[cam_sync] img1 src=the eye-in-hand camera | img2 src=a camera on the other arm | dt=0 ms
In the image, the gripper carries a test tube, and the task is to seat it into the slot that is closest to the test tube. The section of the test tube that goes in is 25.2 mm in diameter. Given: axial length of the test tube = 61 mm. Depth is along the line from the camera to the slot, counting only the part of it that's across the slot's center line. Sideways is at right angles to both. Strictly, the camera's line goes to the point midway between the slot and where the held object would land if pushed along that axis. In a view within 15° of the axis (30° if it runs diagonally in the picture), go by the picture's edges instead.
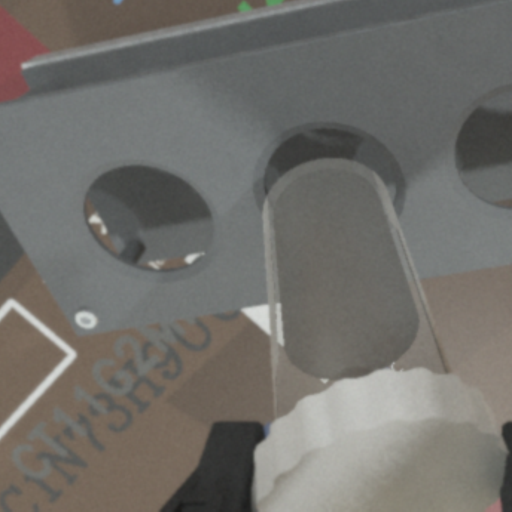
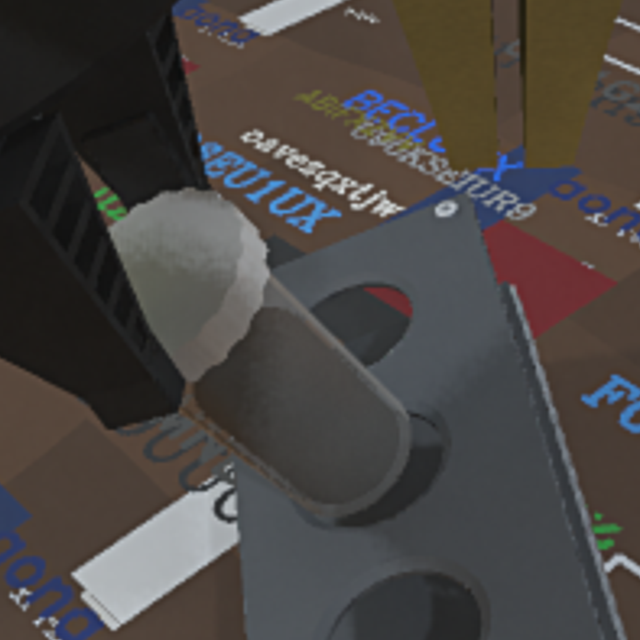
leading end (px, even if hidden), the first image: (327, 208)
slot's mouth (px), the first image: (329, 191)
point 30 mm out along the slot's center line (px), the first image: (305, 285)
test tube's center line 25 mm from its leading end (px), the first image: (345, 295)
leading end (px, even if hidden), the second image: (349, 453)
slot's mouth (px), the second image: (368, 462)
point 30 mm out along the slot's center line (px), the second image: (299, 347)
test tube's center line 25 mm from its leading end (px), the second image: (277, 389)
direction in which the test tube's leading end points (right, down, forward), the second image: [0.39, 0.32, 0.86]
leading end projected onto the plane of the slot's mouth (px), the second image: (356, 464)
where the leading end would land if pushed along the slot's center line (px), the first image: (329, 200)

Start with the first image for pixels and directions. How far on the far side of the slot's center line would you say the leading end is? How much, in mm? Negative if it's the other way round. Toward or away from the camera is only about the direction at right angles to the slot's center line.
2.3

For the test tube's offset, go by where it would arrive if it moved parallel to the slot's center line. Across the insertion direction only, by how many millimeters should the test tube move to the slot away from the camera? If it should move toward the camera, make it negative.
-2.3 mm

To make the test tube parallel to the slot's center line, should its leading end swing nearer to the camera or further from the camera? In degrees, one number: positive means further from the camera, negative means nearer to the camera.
1

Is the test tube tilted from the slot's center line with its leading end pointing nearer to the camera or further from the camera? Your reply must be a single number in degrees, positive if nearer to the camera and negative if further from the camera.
1

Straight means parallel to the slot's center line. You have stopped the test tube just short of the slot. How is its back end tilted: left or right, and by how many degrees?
Right, 15°

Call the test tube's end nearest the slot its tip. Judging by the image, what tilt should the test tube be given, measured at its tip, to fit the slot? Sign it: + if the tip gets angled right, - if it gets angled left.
15°
